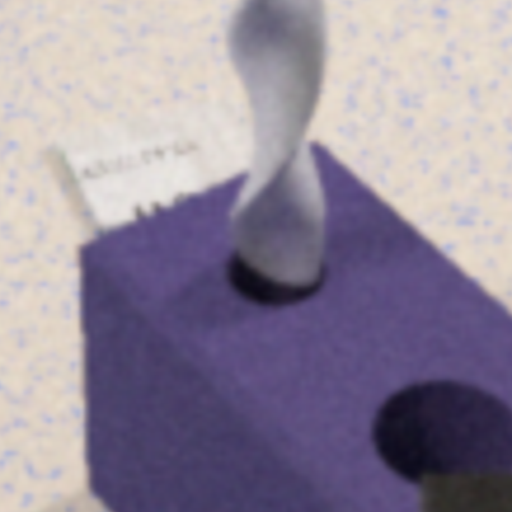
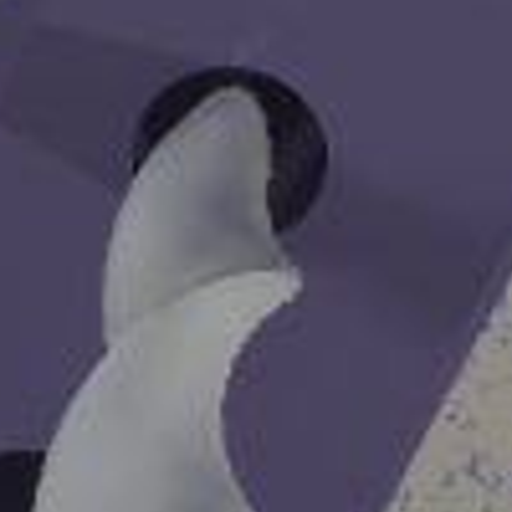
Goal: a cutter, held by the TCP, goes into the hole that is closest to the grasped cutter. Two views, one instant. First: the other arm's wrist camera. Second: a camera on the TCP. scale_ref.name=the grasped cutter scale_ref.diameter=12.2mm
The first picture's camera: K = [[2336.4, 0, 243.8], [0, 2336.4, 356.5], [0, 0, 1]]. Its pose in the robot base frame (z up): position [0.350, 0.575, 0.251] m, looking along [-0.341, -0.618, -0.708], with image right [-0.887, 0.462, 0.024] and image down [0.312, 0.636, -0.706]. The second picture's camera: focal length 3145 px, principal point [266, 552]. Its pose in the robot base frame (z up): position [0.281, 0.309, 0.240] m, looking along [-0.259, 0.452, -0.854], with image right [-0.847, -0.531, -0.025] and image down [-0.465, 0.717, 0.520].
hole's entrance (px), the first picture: [276, 271]
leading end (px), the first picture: [276, 261]
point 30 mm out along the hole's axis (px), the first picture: [284, 85]
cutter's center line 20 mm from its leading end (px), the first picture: [276, 145]
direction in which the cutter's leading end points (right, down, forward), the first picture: [0.01, 0.67, 0.74]
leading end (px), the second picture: [226, 170]
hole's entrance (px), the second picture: [229, 158]
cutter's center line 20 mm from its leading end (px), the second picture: [195, 305]
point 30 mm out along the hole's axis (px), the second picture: [211, 370]
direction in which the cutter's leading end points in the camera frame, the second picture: [0.08, -0.51, 0.85]
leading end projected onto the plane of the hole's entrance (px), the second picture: [227, 159]
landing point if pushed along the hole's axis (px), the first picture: [276, 272]
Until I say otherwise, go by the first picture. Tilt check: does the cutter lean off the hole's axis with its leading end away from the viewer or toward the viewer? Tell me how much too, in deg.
3° away
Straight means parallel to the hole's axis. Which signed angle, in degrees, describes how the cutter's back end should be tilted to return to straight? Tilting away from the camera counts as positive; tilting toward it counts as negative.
+3°
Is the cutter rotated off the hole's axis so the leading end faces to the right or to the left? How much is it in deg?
2° right
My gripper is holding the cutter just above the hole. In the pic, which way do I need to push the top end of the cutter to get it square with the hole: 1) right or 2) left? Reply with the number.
1
